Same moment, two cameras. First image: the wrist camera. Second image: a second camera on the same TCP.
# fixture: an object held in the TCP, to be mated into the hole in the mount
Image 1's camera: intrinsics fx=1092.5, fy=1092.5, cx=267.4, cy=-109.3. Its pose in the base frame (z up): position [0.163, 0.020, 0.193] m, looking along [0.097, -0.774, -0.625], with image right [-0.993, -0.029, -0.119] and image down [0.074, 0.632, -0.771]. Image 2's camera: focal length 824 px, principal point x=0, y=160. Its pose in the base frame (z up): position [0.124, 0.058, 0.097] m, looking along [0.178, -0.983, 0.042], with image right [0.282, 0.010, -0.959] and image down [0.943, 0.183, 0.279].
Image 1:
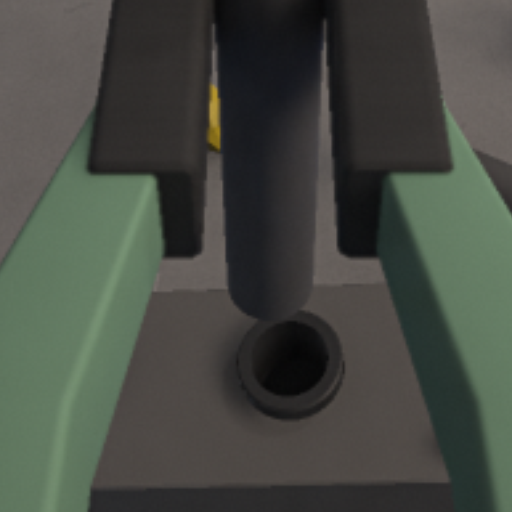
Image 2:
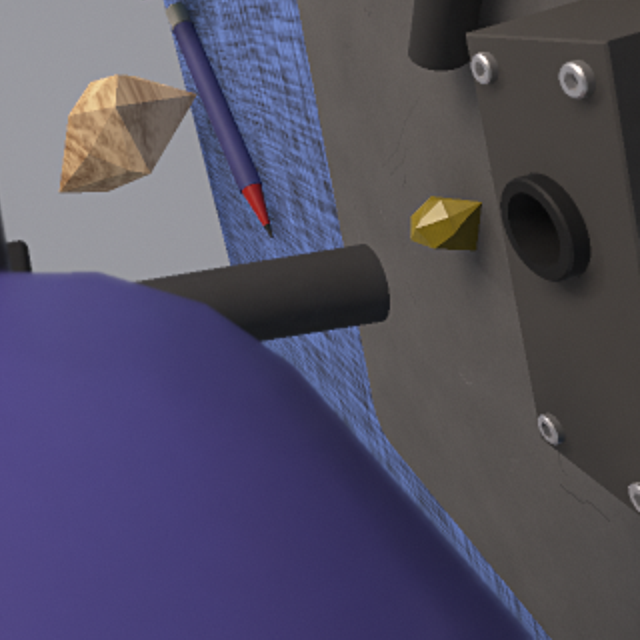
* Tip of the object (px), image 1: x=270, y=280
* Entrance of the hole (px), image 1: x=289, y=357
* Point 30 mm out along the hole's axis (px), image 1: x=267, y=253
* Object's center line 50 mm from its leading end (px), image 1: x=269, y=39
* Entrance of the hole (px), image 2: x=532, y=230
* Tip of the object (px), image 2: x=371, y=282
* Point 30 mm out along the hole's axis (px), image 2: x=350, y=281
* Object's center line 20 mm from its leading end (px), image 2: x=246, y=303
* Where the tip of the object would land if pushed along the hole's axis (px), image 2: x=545, y=234
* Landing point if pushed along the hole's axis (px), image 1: x=290, y=376
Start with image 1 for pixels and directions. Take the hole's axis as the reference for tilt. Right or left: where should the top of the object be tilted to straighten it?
left
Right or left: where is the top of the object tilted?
right
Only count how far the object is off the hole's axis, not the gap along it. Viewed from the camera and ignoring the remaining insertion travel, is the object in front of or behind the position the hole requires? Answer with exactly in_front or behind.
in_front
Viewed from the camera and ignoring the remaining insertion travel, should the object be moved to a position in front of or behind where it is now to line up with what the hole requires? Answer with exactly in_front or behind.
behind
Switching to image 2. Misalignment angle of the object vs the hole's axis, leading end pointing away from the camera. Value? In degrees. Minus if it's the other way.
3
